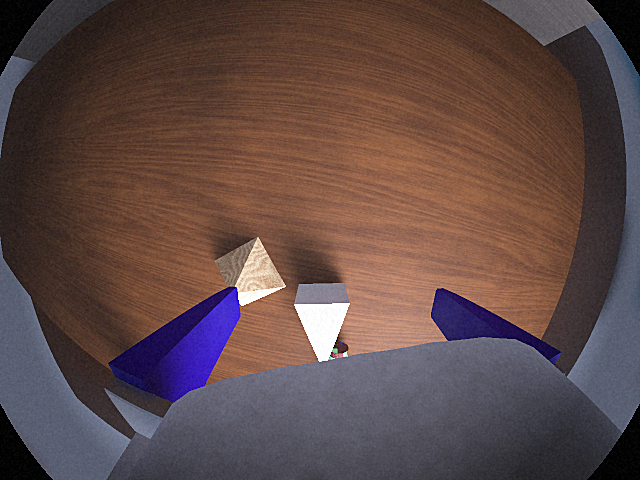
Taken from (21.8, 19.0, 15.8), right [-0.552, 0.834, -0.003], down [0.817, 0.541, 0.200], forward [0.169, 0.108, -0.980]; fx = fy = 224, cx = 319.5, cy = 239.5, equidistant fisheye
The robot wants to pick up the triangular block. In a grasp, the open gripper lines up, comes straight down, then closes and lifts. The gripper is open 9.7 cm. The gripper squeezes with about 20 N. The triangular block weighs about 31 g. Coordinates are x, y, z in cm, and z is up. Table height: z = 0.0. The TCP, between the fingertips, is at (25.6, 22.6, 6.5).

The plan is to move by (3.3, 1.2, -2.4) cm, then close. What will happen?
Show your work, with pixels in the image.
Open fingertips: (245, 330) and (395, 333)
Their height above the table: 4.2 cm
Way in: clear.
Between the pads: nothing. They close 0.8 cm short of it.
Answer: The fingers miss it, and close on air.
